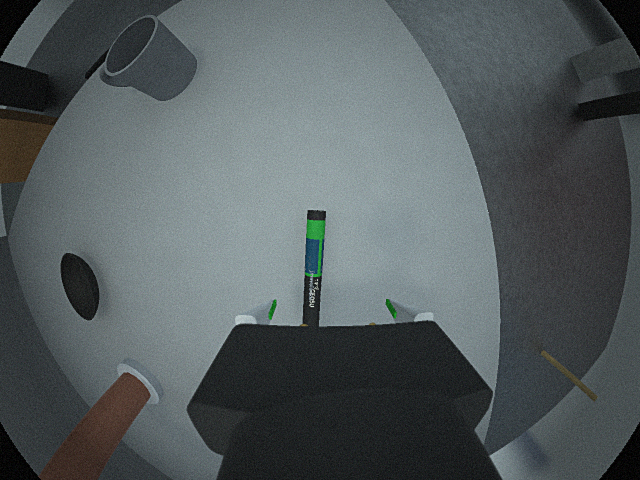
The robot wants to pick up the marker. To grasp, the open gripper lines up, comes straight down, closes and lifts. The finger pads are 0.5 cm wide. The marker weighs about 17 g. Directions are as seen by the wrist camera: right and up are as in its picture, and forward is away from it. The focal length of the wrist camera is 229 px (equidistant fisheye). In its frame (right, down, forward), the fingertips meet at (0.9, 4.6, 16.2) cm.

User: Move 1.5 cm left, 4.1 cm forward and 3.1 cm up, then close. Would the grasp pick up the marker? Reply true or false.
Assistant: true

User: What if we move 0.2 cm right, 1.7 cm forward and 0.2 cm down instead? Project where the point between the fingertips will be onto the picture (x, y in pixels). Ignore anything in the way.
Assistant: (333, 299)

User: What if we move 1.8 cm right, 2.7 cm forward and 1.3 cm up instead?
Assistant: (351, 278)
